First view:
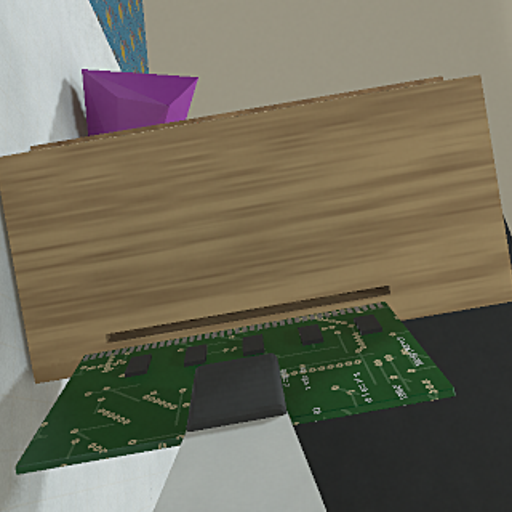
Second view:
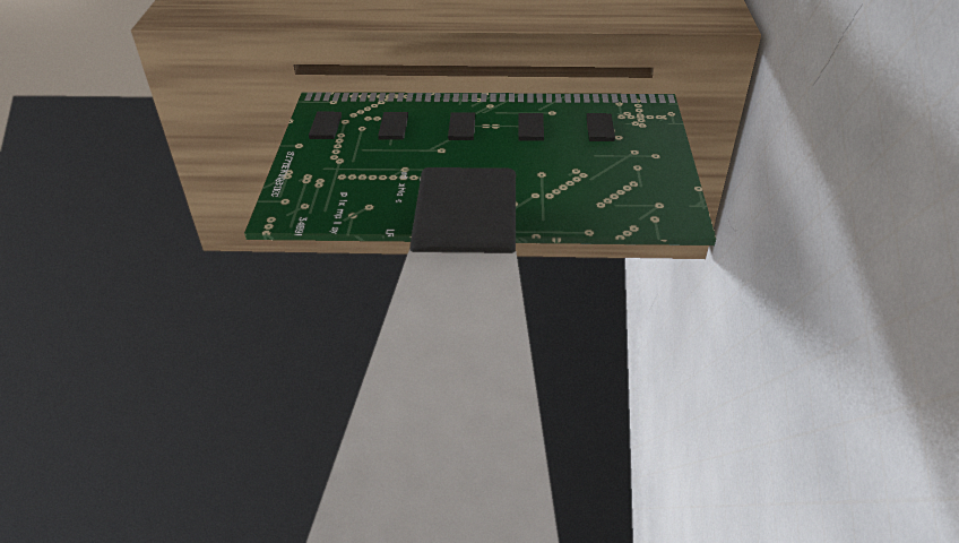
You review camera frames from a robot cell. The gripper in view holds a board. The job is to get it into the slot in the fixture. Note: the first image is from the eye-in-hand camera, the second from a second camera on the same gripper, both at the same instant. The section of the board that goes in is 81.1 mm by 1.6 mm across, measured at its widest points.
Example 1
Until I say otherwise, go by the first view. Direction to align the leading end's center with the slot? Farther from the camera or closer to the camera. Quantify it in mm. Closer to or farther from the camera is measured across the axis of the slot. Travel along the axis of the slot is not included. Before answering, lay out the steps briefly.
The first view: leading end at (235, 330), slot at (248, 314)
The second view: leading end at (486, 95), slot at (472, 71)
Let g be the gap along the axis, d the offset away from the first view's camera, and s the offset to the right in the first view
s ≈ -3.6 mm
In the first view it looks 4.0 mm out along the axis: 0.33 g + 0.94 d + 0.03 s = 4.0
In the second view it looks 4.9 mm out along the axis: 0.47 g - 0.88 d - 0.03 s = 4.9
Solving: g = 11.1 mm, d = 0.5 mm
So: 0.5 mm closer
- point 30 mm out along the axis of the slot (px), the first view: (251, 359)
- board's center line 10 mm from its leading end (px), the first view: (235, 346)
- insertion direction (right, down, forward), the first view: [-0.01, -0.02, 1.00]
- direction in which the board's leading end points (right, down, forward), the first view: [-0.01, -0.02, 1.00]
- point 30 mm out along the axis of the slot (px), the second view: (465, 144)
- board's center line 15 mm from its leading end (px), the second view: (484, 133)
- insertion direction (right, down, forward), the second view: [0.04, -0.68, 0.74]
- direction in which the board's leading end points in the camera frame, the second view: [0.04, -0.68, 0.74]
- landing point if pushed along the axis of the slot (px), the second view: (488, 71)
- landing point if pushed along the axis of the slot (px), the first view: (235, 316)
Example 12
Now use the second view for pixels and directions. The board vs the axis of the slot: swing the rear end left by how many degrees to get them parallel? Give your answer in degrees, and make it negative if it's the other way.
0
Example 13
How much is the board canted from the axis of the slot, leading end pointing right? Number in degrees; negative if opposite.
0
